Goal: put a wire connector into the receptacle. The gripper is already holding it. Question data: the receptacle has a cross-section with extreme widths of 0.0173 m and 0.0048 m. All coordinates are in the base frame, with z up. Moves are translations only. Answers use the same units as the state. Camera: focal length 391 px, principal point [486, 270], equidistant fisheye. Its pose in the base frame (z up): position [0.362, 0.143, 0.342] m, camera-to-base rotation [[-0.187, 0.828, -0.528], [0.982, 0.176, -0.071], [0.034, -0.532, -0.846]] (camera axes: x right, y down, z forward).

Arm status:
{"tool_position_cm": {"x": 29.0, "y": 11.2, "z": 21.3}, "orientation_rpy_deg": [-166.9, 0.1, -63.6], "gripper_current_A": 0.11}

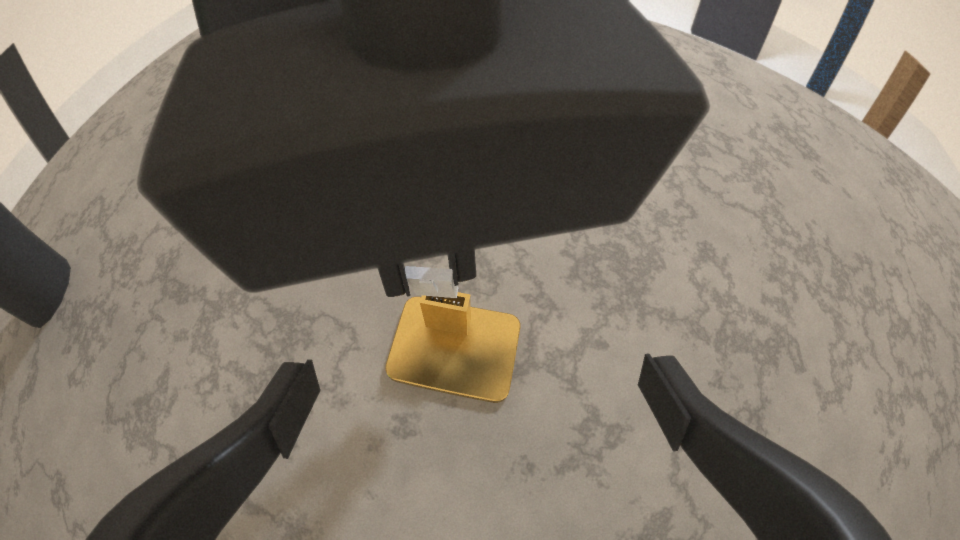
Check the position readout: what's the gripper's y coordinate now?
11.2
